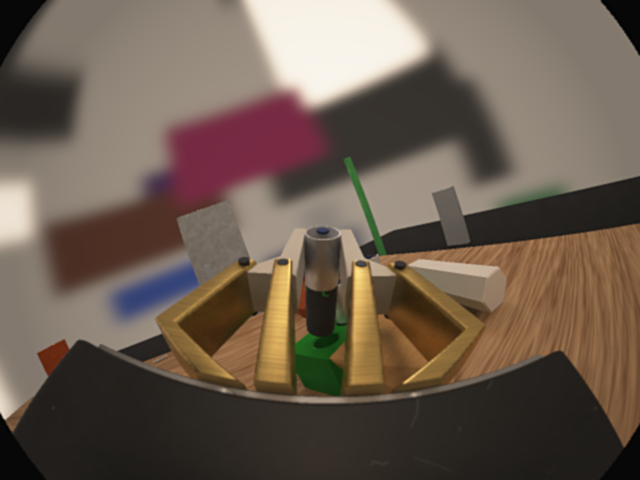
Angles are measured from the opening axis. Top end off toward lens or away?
toward

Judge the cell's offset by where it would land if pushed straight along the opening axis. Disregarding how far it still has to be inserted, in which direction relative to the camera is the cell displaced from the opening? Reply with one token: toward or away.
toward

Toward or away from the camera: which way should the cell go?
Away from the camera

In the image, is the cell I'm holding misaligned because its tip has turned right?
No

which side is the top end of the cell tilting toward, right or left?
right
